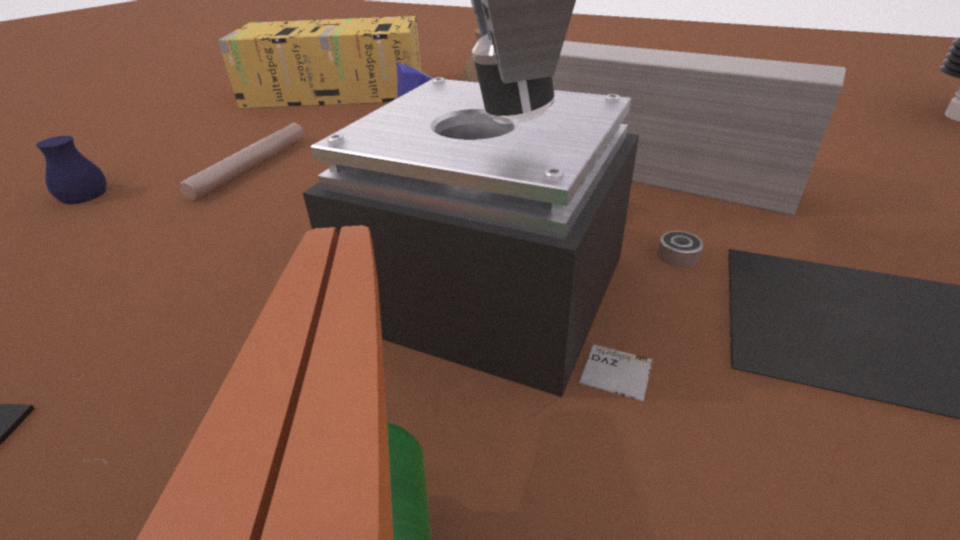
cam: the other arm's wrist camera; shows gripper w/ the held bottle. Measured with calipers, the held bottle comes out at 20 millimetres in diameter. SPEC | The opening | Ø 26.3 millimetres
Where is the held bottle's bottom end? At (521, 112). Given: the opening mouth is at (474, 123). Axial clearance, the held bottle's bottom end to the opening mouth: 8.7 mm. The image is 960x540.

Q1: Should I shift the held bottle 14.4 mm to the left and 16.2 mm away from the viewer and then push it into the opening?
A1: No. Tilt the held bottle's tail end 11 degrees to the right, pivoting on its lower end. Then make that move, and guide it straight in.
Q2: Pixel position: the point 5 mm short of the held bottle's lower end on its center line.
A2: (518, 95)
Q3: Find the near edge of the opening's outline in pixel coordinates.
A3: (473, 138)
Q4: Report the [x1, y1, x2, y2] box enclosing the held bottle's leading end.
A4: [494, 100, 548, 123]
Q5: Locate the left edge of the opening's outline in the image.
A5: (434, 124)
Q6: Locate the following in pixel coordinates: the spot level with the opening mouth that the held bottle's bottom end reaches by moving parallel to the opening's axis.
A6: (520, 141)
